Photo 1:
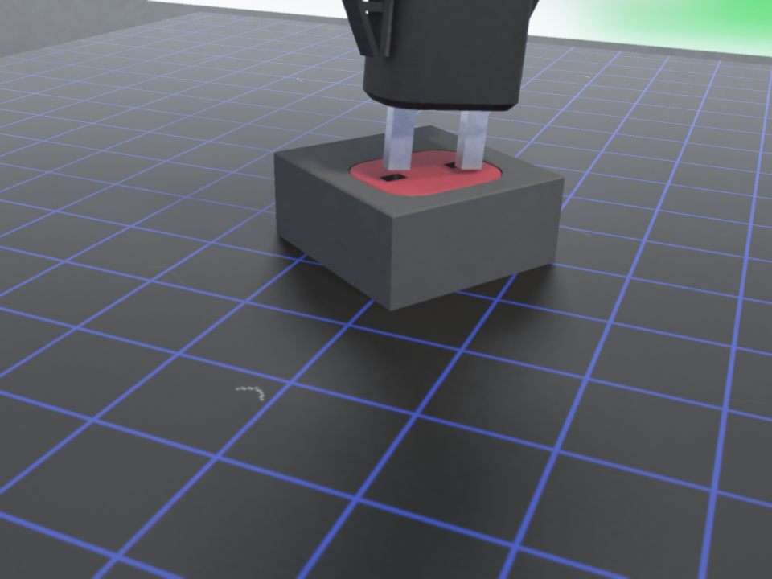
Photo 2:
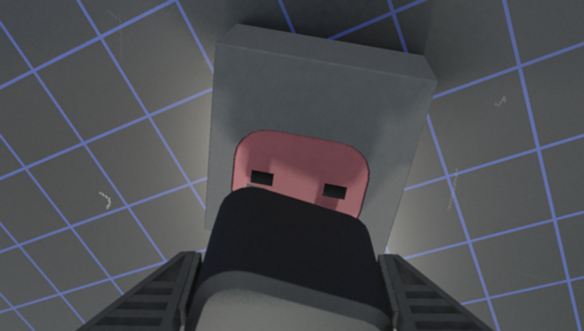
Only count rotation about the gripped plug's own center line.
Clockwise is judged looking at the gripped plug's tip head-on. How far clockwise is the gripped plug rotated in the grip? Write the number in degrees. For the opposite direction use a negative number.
-19

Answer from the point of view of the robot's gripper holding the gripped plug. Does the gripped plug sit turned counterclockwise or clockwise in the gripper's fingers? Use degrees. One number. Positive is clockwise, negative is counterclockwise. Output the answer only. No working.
19

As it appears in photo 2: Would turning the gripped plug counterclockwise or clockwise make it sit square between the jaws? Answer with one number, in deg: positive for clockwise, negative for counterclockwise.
-19

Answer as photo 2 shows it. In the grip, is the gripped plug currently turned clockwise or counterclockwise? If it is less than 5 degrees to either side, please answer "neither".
clockwise
